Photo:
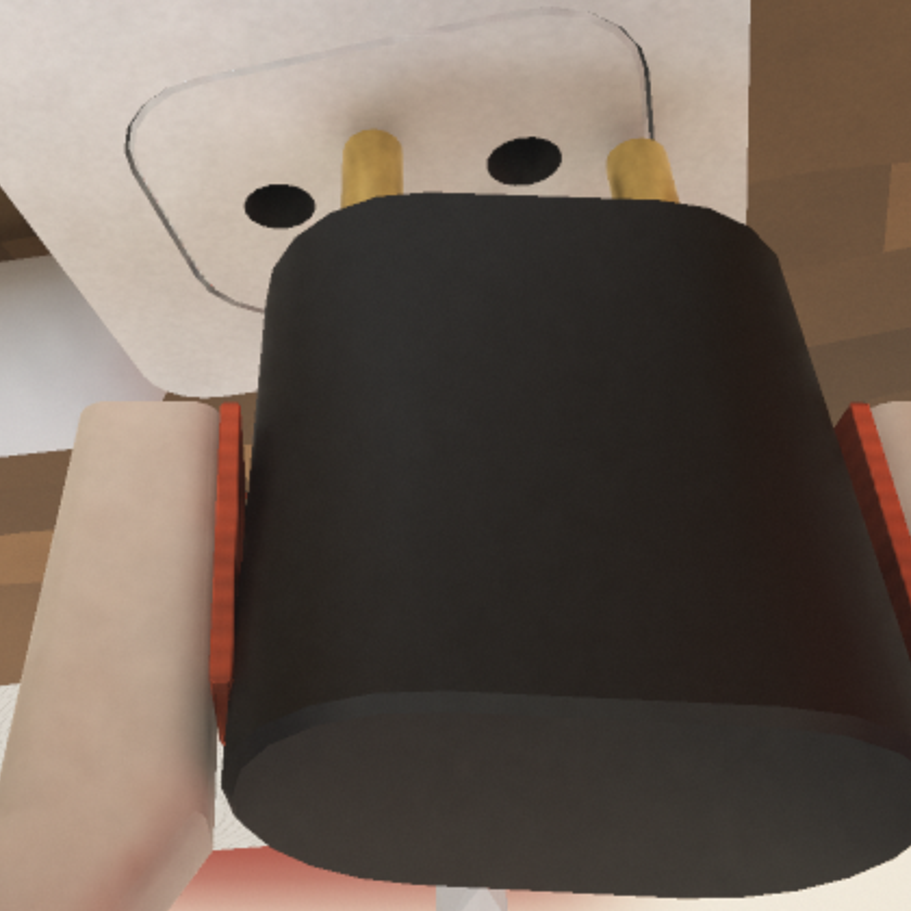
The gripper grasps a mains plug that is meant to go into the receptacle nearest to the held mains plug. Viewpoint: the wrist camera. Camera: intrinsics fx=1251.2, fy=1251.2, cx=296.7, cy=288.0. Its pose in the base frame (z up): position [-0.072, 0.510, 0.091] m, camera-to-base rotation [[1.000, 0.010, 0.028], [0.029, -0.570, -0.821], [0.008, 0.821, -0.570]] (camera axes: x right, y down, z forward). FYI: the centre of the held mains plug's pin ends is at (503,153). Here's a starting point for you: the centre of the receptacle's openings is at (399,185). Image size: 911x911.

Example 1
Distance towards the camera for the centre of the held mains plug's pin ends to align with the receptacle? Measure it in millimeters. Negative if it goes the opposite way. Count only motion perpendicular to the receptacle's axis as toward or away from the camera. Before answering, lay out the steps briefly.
Tip at (503,153), receptacle at (399,185)
Gap along the axis ≈ 1.0 mm
Pushed straight in, it lands at (502,142)
Its miss has a component of 30.4 px towards the camera
Scale that way ≈ 8.64 px/mm
Offset = 30.4 / 8.64 = 3.5 mm
=> -3.5
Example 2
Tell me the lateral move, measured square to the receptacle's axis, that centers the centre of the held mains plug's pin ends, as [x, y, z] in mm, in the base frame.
[-7.1, -5.0, 0.0]
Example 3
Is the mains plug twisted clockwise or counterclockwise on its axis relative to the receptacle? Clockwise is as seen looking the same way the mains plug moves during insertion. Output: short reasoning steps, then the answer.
Across its tip, its midline runs from (344,148) to (664,158)
Matched to the receptacle, that would run from (348,181) to (667,123)
So it's rolled about 16° clockwise
=> Clockwise
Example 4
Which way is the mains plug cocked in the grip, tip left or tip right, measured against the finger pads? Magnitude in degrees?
Right, 3°
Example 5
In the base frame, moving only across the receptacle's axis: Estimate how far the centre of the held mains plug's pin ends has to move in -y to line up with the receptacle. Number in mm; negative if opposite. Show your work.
Move right ≈ -7.9 mm, along [0.98, 0.19, 0.00]
Move away from the camera ≈ 3.5 mm, along [0.19, -0.98, 0.00]
y: -7.9 × 0.19 + 3.5 × -0.98 = -4.9 mm
=> 4.9
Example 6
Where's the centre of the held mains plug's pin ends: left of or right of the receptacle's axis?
Right
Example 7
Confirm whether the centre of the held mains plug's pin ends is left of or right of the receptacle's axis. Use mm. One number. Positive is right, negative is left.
7.9
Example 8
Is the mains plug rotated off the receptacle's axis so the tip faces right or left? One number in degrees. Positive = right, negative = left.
1
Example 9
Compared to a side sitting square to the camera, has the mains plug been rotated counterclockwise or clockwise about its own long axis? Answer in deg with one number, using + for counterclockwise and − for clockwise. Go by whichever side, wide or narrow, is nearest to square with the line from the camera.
-12
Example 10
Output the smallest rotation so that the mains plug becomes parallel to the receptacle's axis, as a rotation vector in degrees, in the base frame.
[11, 4, 0]
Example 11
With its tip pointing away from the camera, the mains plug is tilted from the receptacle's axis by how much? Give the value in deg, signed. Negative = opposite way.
11
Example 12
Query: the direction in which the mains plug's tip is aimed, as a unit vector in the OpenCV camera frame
[0.05, -0.70, 0.71]
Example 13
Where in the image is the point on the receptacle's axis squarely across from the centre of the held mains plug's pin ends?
(399,195)
